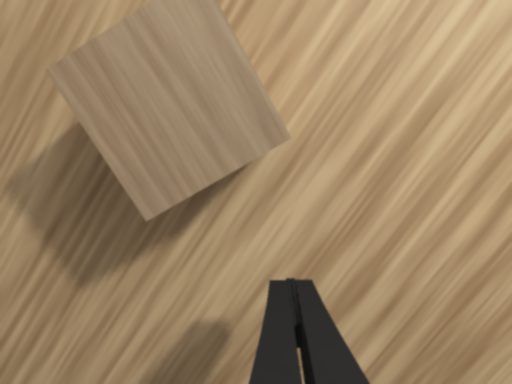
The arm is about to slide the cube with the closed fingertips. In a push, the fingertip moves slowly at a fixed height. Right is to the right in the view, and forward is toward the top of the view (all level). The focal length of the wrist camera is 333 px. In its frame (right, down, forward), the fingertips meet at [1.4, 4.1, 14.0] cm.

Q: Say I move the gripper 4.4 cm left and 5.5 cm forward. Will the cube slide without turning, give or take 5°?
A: No.

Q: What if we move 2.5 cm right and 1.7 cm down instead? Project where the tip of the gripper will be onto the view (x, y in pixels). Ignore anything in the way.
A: [338, 271]

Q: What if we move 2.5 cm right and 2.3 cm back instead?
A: [346, 337]
